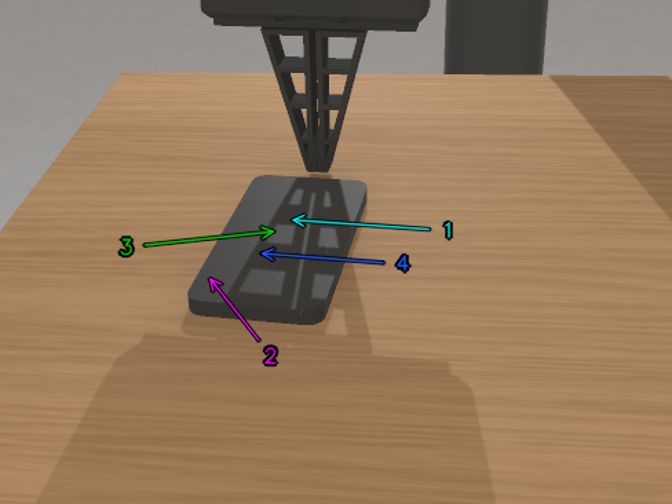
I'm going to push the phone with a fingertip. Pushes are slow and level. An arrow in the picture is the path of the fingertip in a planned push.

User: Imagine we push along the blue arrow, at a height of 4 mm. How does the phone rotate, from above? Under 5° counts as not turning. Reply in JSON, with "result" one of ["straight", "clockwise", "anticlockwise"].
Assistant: {"result": "clockwise"}
